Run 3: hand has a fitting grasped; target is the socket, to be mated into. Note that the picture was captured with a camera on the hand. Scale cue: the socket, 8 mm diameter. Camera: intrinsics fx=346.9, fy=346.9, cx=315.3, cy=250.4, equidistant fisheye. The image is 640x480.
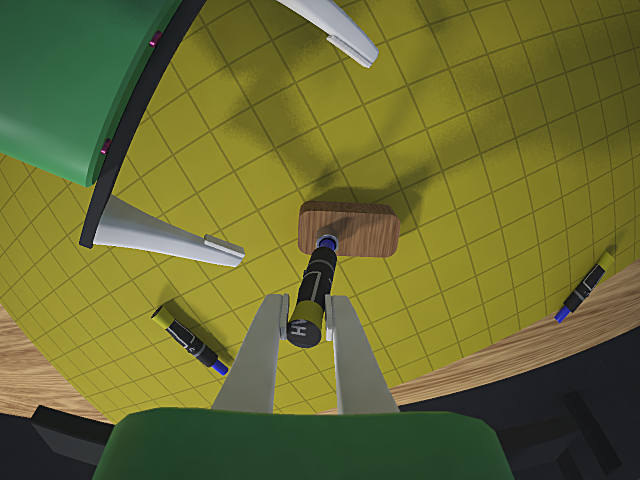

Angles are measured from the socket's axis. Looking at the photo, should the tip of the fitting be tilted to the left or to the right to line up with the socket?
To the left.
